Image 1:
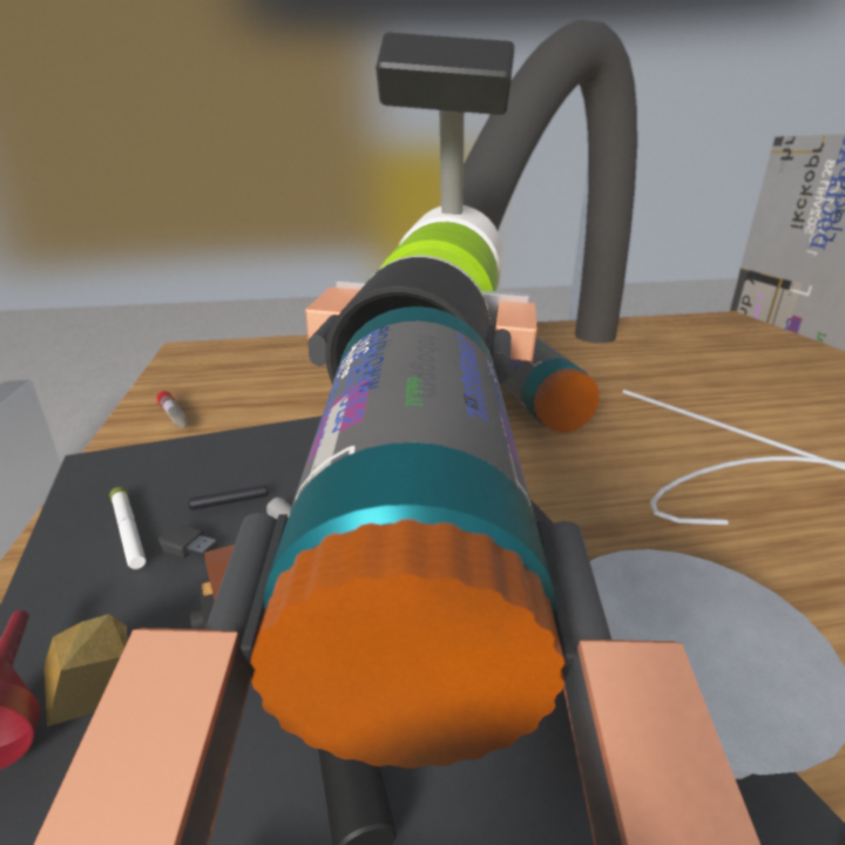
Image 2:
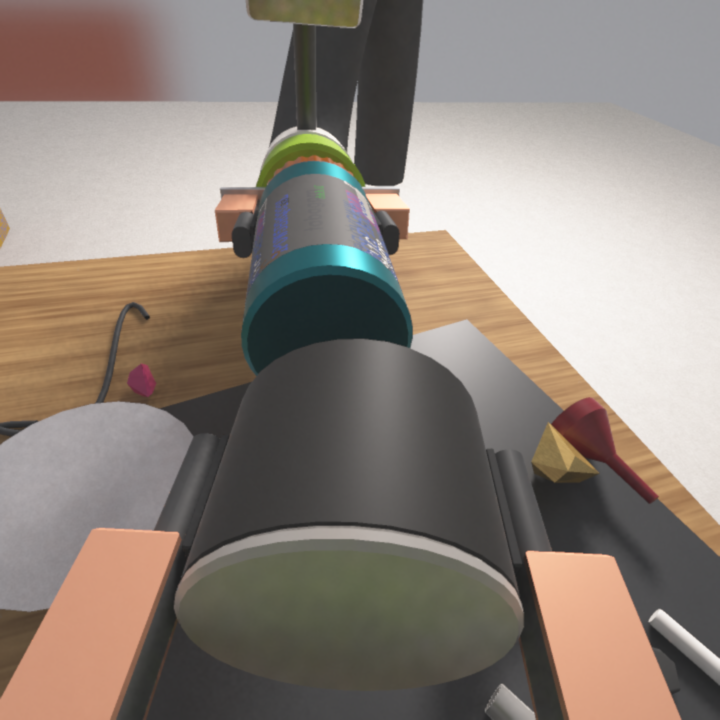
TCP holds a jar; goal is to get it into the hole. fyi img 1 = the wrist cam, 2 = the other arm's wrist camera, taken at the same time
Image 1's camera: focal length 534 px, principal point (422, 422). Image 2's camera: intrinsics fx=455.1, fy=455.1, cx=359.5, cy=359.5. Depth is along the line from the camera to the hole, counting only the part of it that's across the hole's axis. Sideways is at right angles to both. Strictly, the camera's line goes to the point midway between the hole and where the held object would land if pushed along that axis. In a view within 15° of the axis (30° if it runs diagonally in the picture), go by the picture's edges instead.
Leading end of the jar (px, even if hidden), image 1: (417, 379)
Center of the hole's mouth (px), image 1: (402, 366)
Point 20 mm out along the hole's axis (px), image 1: (393, 387)
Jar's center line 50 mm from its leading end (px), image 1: (414, 457)
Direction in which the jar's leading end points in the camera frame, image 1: [0.00, -0.51, 0.86]
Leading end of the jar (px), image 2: (329, 346)
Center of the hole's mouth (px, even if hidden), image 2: (358, 433)
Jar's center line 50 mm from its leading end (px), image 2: (321, 272)
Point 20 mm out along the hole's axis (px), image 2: (360, 386)
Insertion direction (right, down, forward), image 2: [-0.04, 0.63, -0.78]
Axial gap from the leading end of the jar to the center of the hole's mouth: 29 mm
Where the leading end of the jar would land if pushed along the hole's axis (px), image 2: (320, 409)
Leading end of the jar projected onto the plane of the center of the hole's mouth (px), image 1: (428, 349)
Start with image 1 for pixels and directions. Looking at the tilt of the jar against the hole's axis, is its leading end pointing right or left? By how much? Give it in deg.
Left, 8°
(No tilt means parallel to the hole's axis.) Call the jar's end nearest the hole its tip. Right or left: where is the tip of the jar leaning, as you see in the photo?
left
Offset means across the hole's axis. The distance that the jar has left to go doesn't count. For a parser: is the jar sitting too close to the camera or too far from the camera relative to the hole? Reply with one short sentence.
It is too close to the camera.
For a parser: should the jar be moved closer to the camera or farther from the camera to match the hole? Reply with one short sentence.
It should be moved farther from the camera.
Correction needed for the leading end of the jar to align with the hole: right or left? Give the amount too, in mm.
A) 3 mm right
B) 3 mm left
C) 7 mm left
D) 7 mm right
C
